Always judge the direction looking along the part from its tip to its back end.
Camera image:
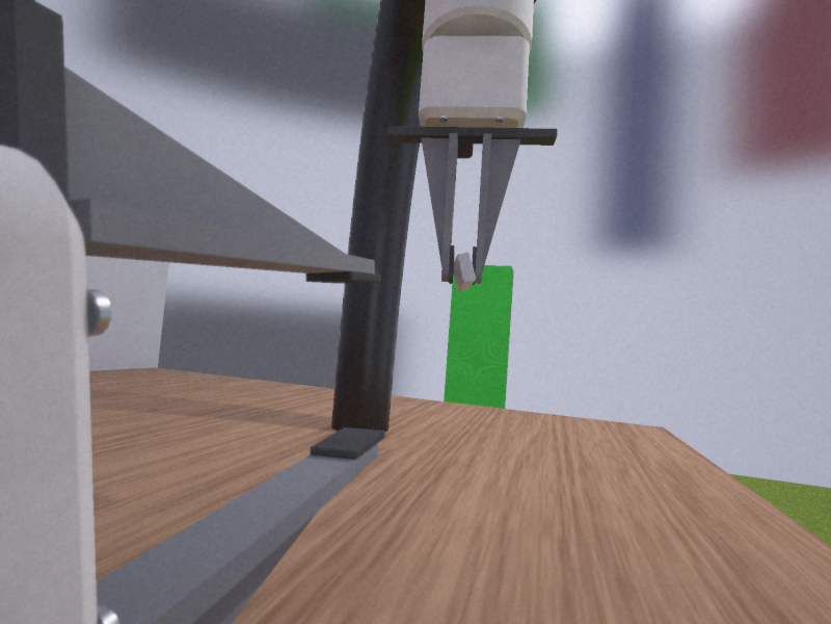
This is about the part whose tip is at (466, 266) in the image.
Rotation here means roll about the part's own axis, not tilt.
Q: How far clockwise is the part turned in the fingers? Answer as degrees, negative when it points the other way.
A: -17
